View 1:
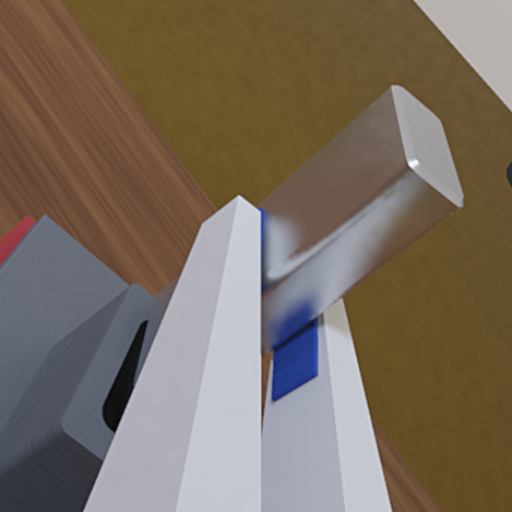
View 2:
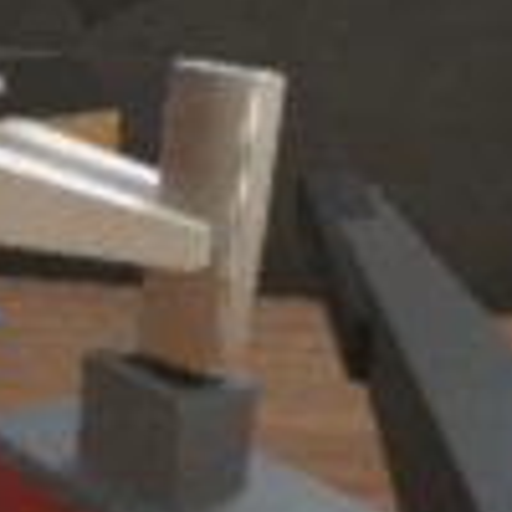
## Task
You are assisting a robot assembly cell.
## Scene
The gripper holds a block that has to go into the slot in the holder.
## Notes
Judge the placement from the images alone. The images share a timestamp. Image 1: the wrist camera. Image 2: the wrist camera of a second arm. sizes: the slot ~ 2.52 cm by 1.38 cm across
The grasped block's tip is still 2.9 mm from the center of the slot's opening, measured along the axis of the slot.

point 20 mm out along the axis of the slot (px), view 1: (225, 333)
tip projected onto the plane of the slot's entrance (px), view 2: (186, 374)

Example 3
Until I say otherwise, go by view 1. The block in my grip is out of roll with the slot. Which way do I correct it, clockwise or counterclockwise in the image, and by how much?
Clockwise, by 9°.

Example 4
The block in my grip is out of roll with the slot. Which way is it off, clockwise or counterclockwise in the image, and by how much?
Counterclockwise, by 9°.

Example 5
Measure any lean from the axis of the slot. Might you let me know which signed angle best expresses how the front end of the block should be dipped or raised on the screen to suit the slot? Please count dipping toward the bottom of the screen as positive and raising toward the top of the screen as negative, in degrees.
-3°

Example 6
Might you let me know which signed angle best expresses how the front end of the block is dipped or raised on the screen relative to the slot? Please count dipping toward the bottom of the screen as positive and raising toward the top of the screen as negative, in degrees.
+3°
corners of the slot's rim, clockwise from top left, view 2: (111, 356), (156, 346), (229, 379), (184, 391)

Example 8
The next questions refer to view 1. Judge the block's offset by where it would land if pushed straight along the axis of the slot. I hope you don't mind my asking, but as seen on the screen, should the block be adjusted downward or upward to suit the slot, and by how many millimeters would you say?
Downward, 2.8 mm

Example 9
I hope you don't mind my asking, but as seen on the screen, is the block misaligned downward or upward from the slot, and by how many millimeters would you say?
Upward, 2.8 mm
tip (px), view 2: (188, 362)
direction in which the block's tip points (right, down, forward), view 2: [-0.12, 0.96, 0.26]
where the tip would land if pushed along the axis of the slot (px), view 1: (157, 361)

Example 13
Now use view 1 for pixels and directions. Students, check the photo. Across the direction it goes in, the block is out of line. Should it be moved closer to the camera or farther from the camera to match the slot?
Closer
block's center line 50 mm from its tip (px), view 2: (218, 141)

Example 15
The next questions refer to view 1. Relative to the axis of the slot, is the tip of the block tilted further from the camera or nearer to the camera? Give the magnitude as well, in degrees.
further, 2°

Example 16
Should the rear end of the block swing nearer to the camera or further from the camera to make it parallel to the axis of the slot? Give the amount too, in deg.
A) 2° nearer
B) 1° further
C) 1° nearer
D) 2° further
D
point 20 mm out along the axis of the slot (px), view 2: (177, 283)
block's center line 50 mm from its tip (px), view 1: (354, 200)
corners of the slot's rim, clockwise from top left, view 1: (145, 313), (195, 356), (157, 466), (96, 418)
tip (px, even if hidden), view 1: (167, 354)
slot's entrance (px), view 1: (150, 384)
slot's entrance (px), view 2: (169, 367)

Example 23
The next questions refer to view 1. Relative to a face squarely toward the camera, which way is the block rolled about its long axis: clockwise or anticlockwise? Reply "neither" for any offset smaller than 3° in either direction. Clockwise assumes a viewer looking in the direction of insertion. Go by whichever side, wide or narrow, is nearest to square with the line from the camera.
anticlockwise
